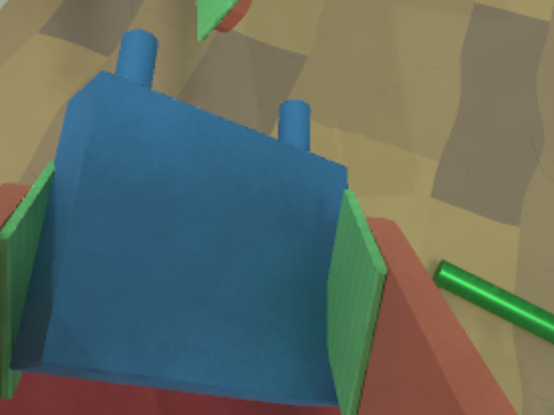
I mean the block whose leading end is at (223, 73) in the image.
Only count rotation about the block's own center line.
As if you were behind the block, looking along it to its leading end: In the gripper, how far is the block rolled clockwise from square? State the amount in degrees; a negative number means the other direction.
+32
